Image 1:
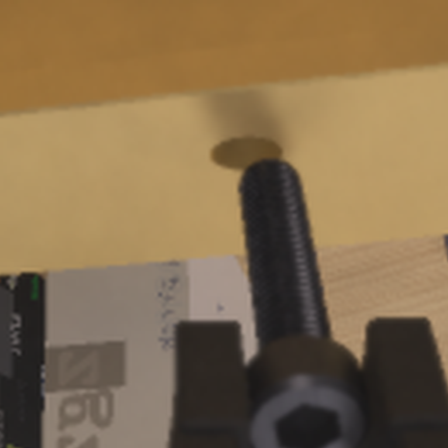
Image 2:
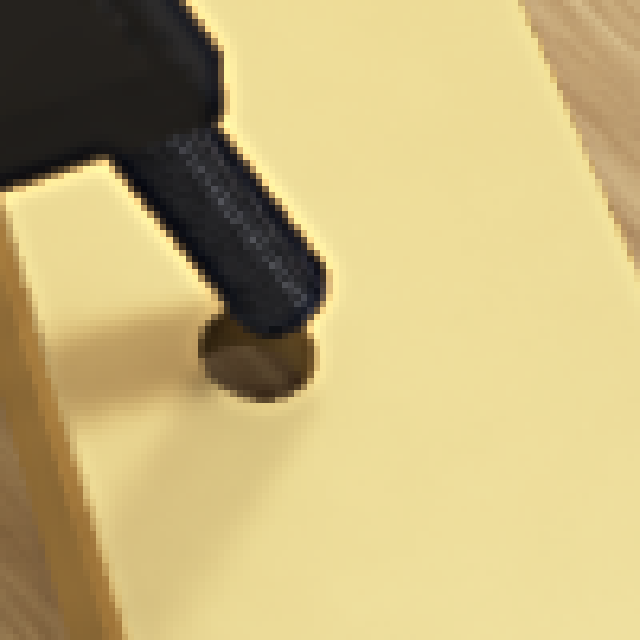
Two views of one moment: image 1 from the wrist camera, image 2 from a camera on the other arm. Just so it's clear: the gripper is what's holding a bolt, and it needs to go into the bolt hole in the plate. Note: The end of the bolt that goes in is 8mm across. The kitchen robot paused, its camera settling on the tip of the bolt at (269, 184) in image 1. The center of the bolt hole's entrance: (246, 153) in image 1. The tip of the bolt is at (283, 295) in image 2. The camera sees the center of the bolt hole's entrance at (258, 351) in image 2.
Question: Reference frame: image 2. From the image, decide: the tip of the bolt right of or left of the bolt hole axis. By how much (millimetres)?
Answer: right, 0.8 mm

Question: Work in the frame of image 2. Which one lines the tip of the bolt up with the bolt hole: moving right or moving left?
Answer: left

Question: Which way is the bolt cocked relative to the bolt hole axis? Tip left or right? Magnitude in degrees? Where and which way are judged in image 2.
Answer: right, 31°

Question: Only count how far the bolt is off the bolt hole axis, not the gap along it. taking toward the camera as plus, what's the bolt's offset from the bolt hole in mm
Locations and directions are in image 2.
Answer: -3.2 mm

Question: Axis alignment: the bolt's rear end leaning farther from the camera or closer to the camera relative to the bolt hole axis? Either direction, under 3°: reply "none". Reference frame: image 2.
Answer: closer
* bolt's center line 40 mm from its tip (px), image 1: (303, 401)
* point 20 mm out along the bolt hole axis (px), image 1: (252, 308)
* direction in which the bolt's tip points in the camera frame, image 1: [0.00, -0.48, 0.88]
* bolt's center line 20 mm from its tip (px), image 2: (169, 149)
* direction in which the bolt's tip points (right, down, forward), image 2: [0.47, 0.53, 0.70]
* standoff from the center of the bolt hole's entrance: 3.3 mm
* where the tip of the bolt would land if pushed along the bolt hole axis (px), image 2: (276, 320)
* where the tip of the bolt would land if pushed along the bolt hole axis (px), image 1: (268, 159)

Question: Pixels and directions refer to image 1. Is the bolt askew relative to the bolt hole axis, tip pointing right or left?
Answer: left

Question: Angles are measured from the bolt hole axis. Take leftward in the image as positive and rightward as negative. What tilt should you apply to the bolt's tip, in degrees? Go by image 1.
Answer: -3°
